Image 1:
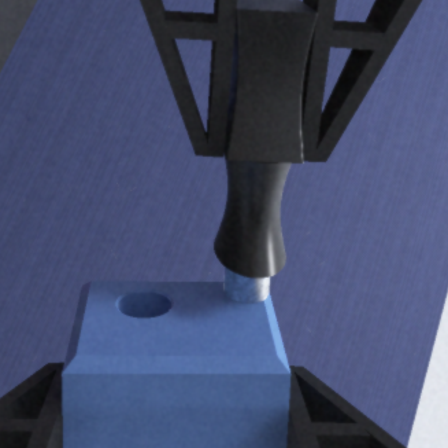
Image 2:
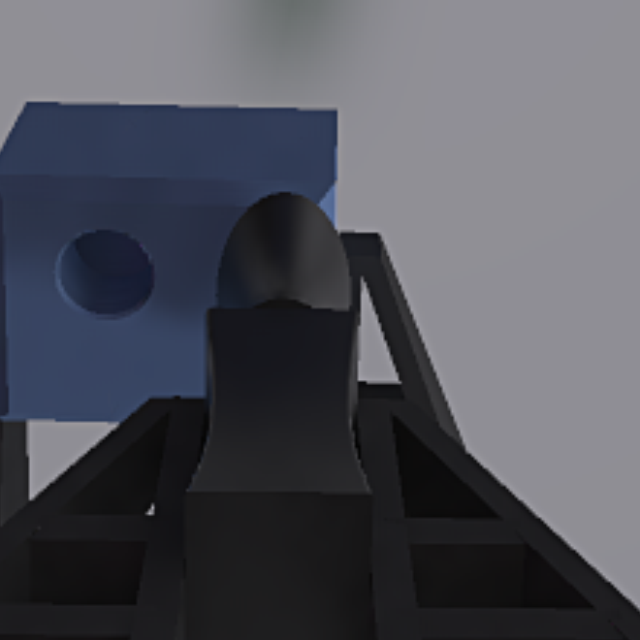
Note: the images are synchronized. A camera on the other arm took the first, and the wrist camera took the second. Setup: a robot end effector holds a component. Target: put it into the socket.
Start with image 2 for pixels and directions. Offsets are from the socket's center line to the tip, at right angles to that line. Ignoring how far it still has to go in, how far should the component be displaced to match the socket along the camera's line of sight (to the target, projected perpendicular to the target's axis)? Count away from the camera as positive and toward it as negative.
+4.9 mm
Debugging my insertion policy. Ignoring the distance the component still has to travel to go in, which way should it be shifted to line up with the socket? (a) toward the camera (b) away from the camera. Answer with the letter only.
b
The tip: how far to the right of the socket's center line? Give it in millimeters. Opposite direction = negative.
13.1
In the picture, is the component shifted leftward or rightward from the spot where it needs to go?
It's shifted rightward.
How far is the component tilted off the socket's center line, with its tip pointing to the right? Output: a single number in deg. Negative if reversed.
-2
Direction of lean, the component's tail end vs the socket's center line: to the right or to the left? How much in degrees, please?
Right, 2 degrees
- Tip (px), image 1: (245, 292)
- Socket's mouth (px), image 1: (144, 302)
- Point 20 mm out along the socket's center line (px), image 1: (146, 160)
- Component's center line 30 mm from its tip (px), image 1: (263, 79)
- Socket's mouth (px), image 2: (104, 274)
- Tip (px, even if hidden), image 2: (284, 254)
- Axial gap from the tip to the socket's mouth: 0.4 mm
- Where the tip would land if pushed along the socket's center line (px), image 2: (284, 252)
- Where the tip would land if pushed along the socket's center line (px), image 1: (245, 295)
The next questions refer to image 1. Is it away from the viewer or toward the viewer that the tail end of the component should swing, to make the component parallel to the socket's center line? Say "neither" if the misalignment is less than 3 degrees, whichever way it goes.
neither
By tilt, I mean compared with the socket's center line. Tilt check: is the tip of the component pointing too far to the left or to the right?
left
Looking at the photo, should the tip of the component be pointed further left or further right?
It should be pointed further right.
